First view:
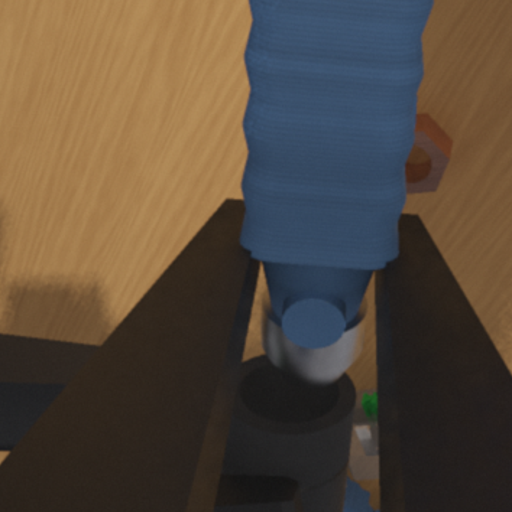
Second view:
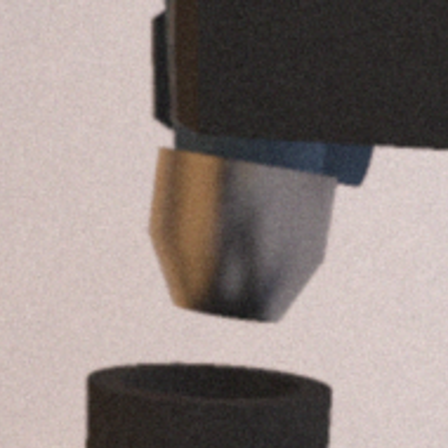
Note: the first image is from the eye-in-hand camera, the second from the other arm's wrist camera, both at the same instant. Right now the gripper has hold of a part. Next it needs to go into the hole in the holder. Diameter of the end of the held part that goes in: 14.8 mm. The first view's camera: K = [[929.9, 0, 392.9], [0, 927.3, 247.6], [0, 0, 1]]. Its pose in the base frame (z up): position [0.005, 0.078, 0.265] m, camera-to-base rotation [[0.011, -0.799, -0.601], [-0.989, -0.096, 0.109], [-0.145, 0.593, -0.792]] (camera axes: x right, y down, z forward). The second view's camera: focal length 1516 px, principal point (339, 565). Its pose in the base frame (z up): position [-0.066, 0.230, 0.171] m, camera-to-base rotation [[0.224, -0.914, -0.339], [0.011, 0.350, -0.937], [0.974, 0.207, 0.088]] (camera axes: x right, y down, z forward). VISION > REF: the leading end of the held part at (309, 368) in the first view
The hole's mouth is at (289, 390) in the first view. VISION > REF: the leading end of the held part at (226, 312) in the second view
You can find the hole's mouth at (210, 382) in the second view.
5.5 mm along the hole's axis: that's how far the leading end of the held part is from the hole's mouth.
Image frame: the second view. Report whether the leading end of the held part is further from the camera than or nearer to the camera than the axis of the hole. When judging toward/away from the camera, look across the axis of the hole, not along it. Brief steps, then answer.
The second view: leading end at (226, 312), hole at (210, 382)
The first view: leading end at (309, 368), hole at (289, 390)
Let g be the gap along the axis, d the offset away from the second view's camera, and s the offset to the right in the second view
s ≈ 1.1 mm
In the second view it looks 5.9 mm out along the axis: 0.99 g + 0.16 d = 5.9
In the first view it looks 2.7 mm across the axis (right is positive): 0.99 d - 0.14 s = 2.7
Solving: g = 5.5 mm, d = 2.9 mm
So: further
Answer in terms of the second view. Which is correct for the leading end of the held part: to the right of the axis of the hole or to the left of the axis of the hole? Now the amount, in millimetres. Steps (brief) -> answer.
Leading end at (226, 312), hole at (210, 382)
Gap along the axis ≈ 5.5 mm
Pushed straight in, it lands at (223, 377)
Its miss has a component of 12.6 px to the right
Scale that way ≈ 11.97 px/mm
Offset = 12.6 / 11.97 = 1.1 mm
So: 1.1 mm right
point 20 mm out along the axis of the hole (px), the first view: (297, 277)
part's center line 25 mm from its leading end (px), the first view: (321, 227)
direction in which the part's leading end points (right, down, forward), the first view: [-0.11, 0.82, 0.56]
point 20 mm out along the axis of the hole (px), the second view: (221, 131)
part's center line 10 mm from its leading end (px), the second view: (244, 191)
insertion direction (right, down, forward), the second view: [-0.06, 0.96, 0.28]
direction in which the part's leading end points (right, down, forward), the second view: [-0.17, 0.95, 0.26]
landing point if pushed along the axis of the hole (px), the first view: (307, 397)
